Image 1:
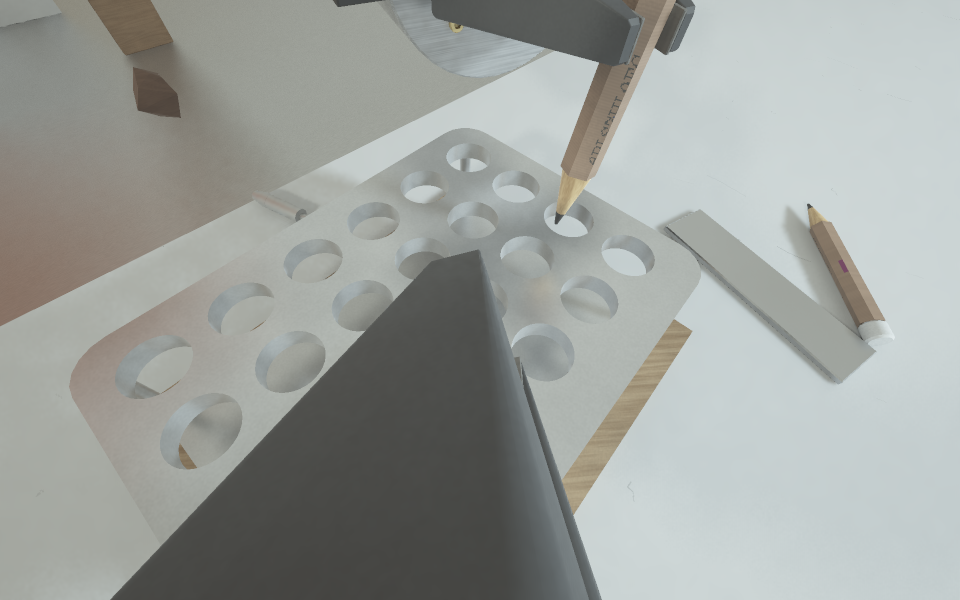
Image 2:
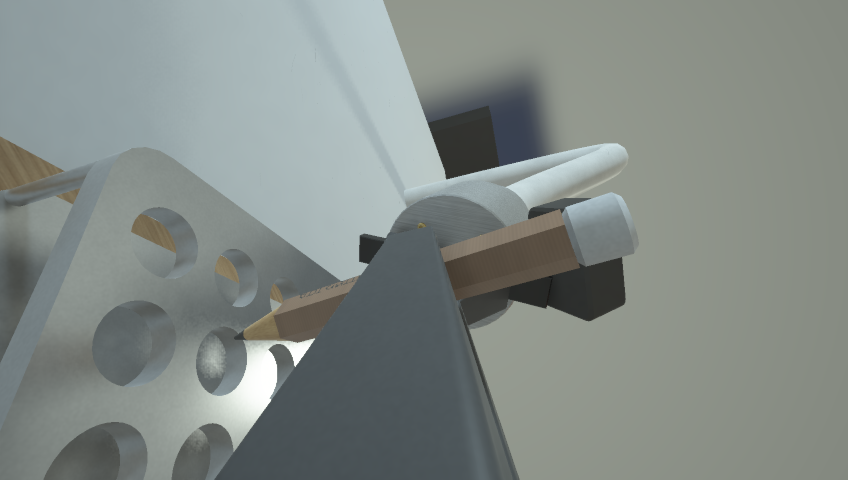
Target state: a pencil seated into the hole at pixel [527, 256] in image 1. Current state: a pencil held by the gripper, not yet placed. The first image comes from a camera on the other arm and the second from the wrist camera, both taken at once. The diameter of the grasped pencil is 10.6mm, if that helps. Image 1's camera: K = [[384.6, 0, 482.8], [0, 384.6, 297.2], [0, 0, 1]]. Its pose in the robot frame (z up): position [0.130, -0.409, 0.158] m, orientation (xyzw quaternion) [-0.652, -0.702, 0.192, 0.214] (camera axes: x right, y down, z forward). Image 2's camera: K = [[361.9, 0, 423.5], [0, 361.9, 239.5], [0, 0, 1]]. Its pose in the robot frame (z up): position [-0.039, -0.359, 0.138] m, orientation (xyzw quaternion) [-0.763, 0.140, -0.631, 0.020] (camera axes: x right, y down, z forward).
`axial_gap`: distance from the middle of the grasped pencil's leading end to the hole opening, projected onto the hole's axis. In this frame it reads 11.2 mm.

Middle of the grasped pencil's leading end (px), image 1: (555, 223)
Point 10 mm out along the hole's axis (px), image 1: (532, 236)
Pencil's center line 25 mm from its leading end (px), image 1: (585, 152)
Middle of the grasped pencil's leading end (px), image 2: (235, 337)
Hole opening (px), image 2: (223, 360)
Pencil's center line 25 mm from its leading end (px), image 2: (309, 315)
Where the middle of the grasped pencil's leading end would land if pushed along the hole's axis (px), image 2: (199, 344)
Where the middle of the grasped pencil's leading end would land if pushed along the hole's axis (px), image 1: (549, 246)

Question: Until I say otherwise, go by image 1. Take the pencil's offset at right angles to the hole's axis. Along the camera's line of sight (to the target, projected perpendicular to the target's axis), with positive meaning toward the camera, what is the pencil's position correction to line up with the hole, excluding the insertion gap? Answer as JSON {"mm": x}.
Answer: {"mm": 7.0}

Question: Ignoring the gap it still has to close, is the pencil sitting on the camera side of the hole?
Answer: No

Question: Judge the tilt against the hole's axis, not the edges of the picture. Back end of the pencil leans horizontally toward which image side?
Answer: Right

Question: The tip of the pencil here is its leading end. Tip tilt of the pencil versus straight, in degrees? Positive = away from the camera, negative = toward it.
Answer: -11°

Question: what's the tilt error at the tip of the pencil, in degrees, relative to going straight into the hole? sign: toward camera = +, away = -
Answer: +11°

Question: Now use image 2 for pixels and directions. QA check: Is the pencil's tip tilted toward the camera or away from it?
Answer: The tip is tilted 11° away from the camera.

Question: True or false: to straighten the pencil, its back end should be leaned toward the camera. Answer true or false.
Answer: false
